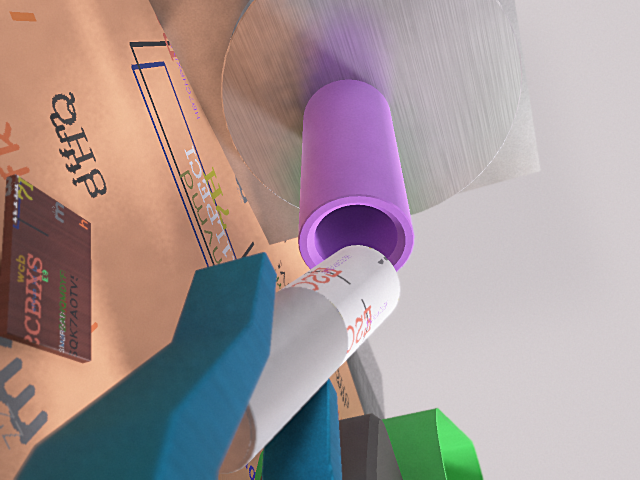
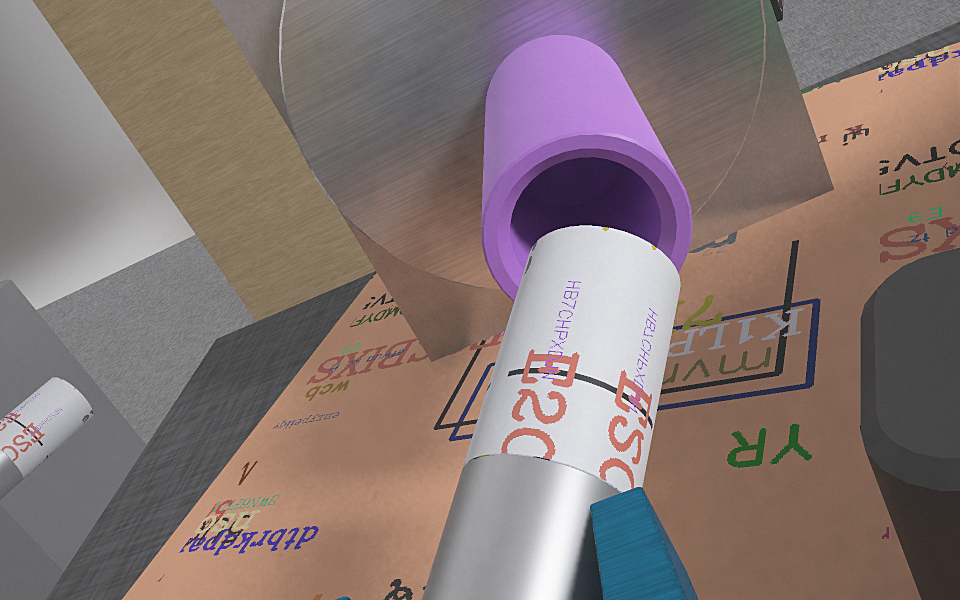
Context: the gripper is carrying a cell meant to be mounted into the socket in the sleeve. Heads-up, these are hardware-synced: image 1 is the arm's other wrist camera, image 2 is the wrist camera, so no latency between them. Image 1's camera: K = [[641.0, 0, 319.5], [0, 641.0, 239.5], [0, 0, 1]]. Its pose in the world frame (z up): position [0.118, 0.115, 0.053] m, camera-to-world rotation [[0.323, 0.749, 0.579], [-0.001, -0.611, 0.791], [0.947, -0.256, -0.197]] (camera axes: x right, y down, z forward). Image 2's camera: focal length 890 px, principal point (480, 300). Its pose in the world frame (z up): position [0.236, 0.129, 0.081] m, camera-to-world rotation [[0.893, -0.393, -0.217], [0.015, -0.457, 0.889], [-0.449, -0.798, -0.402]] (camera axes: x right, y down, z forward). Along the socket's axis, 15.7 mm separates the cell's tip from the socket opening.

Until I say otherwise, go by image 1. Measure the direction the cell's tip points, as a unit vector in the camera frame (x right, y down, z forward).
[0.43, -0.26, 0.86]
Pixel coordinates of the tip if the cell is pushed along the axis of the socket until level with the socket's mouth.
(358, 246)
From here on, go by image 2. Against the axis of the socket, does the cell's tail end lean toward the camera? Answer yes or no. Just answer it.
No
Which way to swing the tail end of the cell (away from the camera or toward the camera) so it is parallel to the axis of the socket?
Toward
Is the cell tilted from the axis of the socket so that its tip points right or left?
Right
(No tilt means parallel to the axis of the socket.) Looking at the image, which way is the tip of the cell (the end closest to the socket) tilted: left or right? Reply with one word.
right
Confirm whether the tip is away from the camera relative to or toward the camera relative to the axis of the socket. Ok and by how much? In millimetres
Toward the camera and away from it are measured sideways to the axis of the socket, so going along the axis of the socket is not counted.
0.7 mm toward
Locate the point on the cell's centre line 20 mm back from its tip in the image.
(571, 399)
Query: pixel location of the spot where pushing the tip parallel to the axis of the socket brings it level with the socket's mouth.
(592, 229)
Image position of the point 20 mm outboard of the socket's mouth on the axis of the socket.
(600, 293)
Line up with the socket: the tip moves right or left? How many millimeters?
1.0 mm left
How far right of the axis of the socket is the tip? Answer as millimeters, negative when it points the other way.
1.0
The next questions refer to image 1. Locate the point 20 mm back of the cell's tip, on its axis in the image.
(329, 311)
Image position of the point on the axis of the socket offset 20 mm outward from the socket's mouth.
(359, 292)
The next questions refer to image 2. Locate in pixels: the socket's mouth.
(586, 234)
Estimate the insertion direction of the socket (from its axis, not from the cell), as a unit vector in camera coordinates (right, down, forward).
[0.01, -0.46, 0.89]
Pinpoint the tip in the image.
(603, 273)
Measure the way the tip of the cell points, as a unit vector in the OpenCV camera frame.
[0.27, -0.80, 0.53]
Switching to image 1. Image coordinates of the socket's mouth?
(356, 243)
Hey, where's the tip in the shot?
(361, 283)
